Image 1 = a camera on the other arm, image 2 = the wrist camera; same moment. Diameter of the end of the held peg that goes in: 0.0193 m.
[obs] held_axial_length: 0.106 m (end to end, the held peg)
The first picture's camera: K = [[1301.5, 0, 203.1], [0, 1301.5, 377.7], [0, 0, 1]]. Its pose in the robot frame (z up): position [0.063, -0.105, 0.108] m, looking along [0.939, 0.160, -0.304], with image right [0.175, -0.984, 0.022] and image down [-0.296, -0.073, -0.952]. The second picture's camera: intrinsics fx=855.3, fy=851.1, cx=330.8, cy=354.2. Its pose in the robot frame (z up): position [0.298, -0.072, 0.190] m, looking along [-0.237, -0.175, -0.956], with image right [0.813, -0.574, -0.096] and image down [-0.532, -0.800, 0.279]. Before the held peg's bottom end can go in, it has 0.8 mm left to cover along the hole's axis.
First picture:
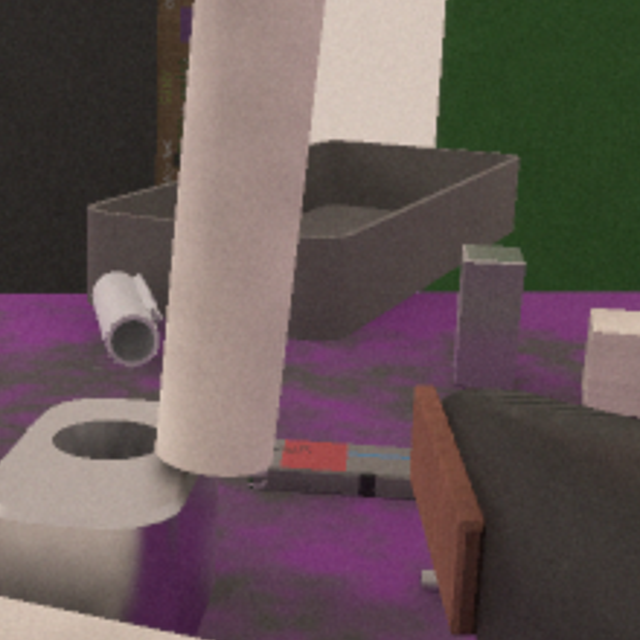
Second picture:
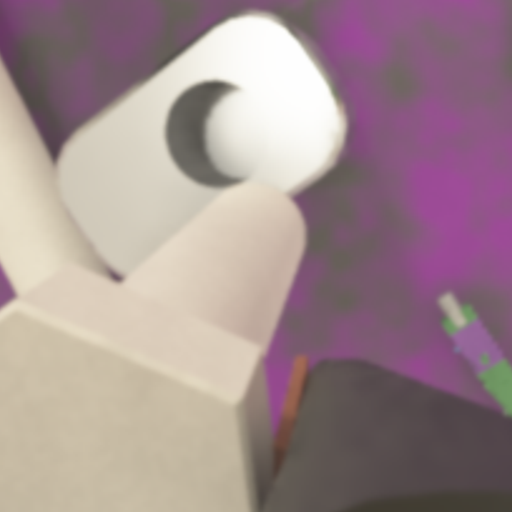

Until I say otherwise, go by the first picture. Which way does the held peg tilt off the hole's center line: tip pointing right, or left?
left
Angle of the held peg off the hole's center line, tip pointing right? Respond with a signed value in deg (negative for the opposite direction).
-4
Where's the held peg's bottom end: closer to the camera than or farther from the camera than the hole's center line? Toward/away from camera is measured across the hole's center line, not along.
closer
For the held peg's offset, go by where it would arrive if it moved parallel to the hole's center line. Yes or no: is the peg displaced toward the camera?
Yes
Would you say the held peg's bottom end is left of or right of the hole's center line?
right
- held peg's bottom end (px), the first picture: [214, 454]
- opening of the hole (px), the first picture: [110, 439]
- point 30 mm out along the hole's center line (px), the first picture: [109, 266]
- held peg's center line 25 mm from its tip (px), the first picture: [229, 306]
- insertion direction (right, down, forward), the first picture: [-0.02, 0.95, 0.30]
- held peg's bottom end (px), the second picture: [254, 234]
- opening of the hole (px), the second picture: [216, 134]
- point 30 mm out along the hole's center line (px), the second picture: [171, 141]
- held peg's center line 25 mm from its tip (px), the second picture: [234, 264]
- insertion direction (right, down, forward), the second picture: [0.10, -0.28, 0.96]
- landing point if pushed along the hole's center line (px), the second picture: [255, 234]
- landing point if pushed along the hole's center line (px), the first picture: [214, 458]
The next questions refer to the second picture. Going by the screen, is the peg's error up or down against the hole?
The error is down on the screen.
